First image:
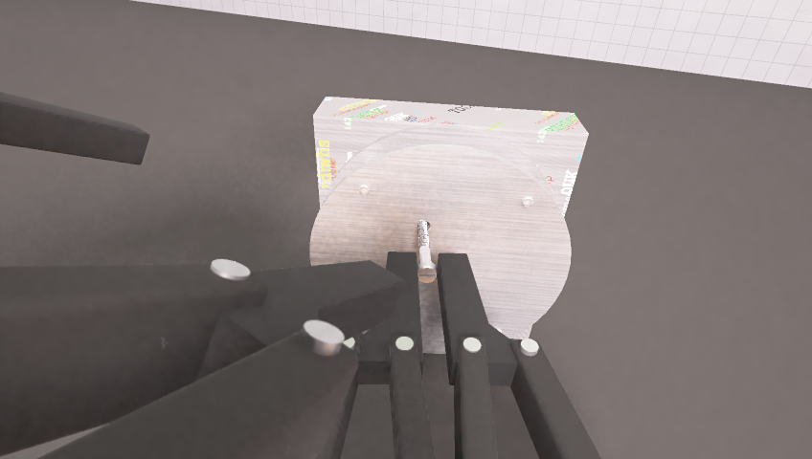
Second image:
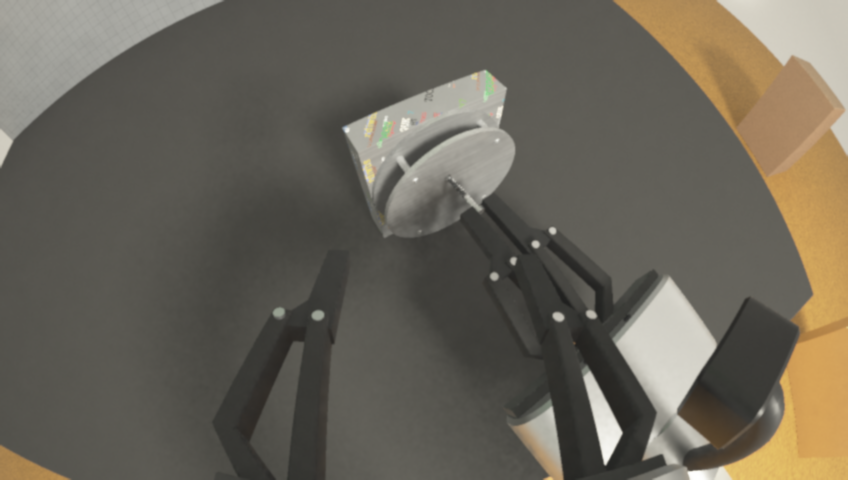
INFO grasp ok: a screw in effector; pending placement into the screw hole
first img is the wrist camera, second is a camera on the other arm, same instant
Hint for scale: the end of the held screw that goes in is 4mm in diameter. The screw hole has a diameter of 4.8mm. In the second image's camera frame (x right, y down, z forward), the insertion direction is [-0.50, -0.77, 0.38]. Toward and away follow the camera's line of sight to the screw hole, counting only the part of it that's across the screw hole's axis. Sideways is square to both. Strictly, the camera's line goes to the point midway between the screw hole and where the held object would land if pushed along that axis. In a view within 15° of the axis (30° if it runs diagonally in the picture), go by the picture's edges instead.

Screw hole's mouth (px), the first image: [424, 226]
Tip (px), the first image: [422, 223]
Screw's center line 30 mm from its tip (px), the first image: [426, 272]
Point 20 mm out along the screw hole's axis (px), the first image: [422, 256]
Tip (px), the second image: [449, 178]
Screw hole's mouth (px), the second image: [447, 177]
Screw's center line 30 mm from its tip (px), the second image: [478, 210]
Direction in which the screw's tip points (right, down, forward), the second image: [-0.57, -0.73, 0.36]
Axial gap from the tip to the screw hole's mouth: 4 mm
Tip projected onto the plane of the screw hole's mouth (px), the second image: [446, 174]
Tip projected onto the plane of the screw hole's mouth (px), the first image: [422, 218]
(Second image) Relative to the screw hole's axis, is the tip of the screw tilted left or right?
Left
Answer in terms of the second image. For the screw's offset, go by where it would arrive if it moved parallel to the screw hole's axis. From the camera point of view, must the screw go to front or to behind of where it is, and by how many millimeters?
To behind, 4 mm
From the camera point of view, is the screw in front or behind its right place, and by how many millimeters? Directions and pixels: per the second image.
In front, 4 mm
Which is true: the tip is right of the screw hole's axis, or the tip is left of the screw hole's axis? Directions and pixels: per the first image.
Left
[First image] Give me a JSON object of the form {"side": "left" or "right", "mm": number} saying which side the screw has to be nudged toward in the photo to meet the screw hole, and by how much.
{"side": "right", "mm": 1}
